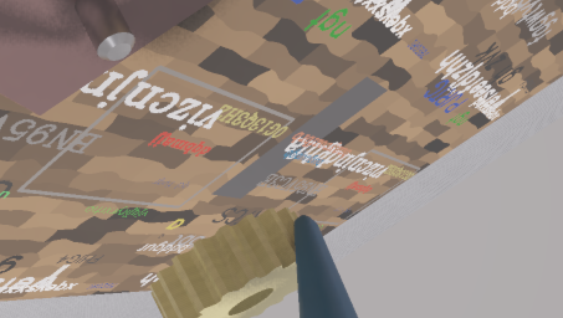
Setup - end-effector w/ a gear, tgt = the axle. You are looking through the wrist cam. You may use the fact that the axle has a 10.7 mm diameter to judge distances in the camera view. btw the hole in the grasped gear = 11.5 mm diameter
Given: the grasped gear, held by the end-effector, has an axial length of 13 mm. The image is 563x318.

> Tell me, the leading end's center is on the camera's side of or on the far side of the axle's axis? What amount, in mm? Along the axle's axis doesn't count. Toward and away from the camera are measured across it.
6.0 mm to the camera's side
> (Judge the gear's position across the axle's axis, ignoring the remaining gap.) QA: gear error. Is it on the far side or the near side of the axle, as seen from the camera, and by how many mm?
Near side, 6.0 mm
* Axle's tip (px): [119, 52]
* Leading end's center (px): [224, 254]
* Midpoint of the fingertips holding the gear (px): [237, 272]
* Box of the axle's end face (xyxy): [107, 43, 131, 60]
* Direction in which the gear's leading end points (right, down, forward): [-0.47, -0.82, 0.33]
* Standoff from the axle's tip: 63.8 mm
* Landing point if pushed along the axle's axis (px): [113, 40]
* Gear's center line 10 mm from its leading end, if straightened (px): [244, 292]
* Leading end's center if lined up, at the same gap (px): [227, 260]
